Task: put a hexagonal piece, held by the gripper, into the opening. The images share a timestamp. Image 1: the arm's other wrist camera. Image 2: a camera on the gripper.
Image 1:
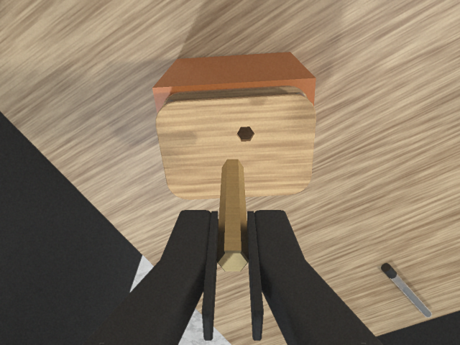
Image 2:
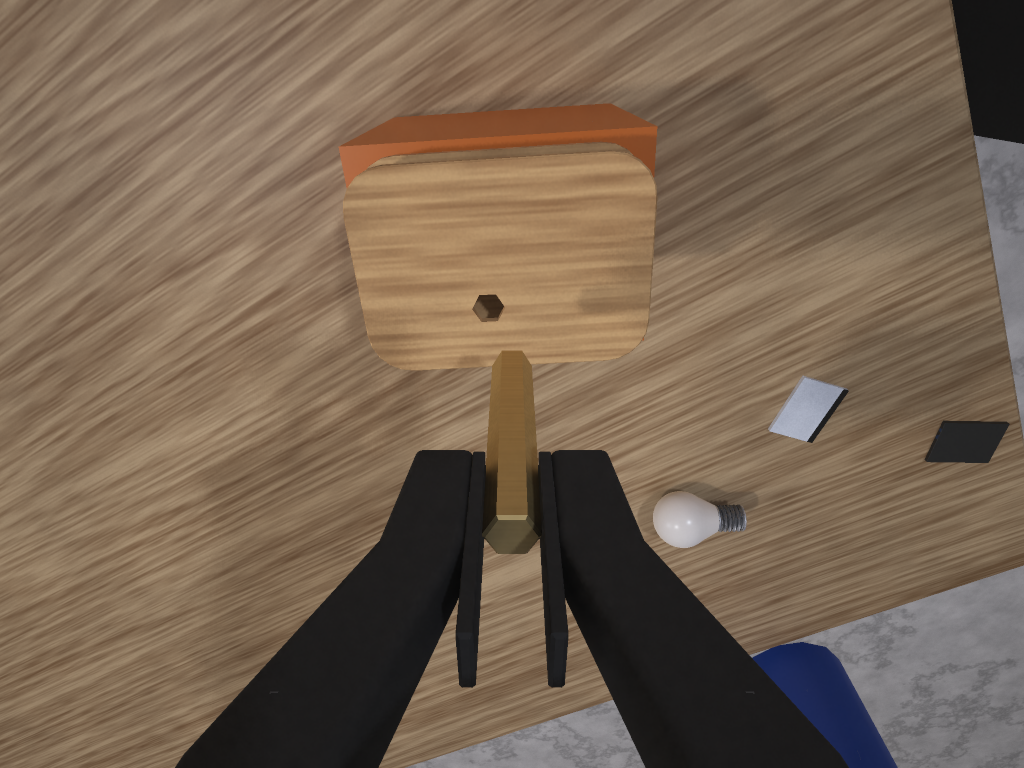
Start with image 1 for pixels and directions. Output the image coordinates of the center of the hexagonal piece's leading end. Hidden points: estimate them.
(232, 166)

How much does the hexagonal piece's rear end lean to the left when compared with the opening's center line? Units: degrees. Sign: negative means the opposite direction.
0

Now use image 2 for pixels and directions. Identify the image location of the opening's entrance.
(488, 308)

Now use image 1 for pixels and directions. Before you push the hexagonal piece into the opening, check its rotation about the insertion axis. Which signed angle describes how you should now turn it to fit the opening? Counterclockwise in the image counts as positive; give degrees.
+3°

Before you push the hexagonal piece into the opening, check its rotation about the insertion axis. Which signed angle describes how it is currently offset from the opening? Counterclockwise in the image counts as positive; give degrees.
-3°

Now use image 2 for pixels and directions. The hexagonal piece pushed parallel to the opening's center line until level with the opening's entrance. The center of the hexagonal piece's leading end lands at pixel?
(511, 307)

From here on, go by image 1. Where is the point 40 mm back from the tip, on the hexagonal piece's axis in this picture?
(232, 236)

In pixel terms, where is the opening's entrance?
(245, 134)

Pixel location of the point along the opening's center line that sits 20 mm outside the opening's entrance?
(247, 152)

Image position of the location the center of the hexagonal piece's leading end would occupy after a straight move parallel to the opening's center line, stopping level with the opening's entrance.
(232, 134)

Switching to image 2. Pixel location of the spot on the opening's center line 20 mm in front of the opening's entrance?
(485, 341)

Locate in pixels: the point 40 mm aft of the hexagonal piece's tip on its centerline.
(511, 489)

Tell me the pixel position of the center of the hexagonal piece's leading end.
(511, 364)

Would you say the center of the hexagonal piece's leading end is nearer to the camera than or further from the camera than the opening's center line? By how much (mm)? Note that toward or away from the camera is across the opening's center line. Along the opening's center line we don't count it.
nearer, 0.6 mm

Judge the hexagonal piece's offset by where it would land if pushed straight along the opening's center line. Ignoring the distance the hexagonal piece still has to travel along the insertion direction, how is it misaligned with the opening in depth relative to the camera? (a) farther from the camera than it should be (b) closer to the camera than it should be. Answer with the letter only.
b
